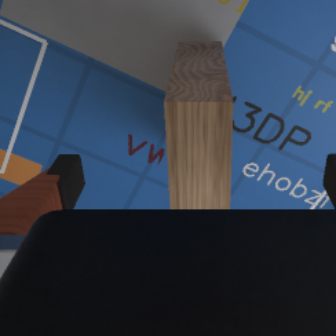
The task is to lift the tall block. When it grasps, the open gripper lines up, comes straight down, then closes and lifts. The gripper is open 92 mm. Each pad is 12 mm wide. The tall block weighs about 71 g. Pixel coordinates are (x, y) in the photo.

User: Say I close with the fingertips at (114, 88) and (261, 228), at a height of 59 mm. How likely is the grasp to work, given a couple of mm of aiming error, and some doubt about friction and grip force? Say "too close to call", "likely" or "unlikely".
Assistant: likely
